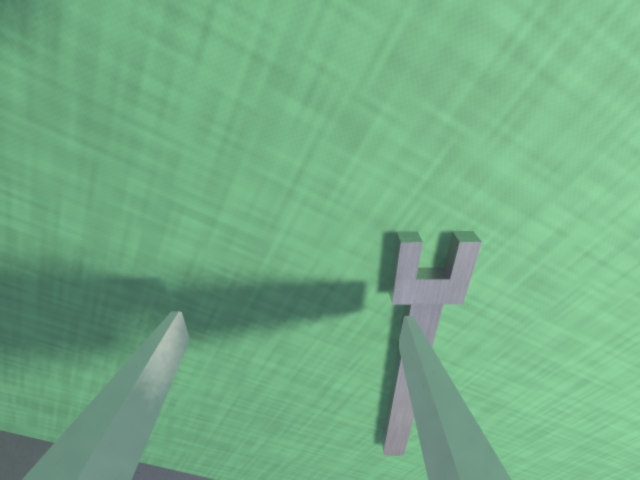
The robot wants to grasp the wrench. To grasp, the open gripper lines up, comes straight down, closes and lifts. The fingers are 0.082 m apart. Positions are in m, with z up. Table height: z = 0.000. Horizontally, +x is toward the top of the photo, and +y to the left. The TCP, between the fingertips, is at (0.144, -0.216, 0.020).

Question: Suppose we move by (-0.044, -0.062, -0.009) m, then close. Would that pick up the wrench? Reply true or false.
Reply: false

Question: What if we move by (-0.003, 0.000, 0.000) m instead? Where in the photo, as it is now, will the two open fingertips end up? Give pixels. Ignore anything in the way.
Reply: (187, 331) and (400, 335)

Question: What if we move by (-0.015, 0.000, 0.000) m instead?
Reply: (193, 350) and (396, 354)

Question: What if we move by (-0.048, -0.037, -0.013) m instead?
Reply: (291, 374) and (457, 378)
